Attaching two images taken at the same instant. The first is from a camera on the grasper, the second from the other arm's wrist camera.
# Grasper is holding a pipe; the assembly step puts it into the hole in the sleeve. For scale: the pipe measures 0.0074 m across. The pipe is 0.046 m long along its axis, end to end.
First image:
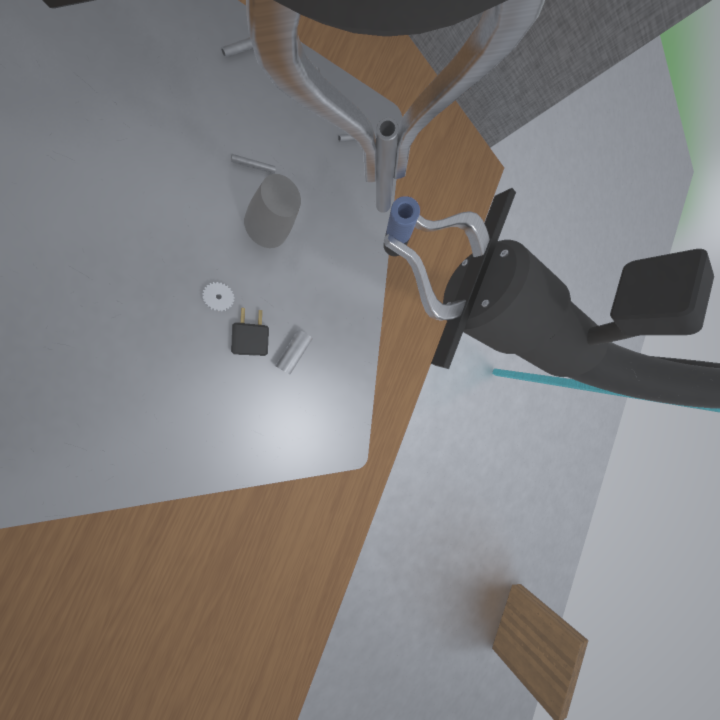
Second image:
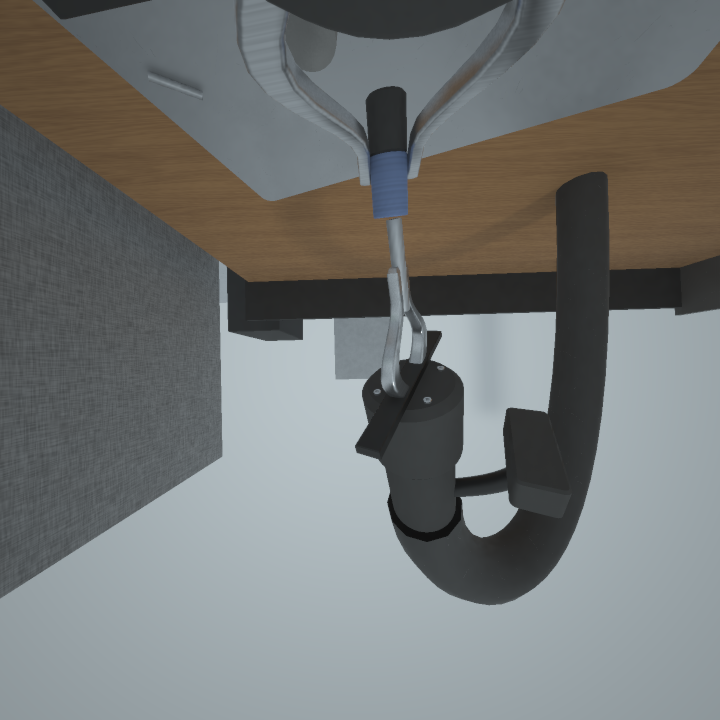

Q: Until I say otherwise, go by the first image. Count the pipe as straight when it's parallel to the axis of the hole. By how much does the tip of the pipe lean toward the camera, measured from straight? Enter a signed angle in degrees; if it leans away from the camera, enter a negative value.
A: -4°

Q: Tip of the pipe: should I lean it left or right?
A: Left.

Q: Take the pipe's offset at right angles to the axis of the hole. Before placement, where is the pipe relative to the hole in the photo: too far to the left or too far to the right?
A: It's too far to the left.

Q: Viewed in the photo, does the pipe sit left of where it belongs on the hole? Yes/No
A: Yes

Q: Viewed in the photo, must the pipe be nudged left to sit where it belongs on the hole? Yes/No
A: No
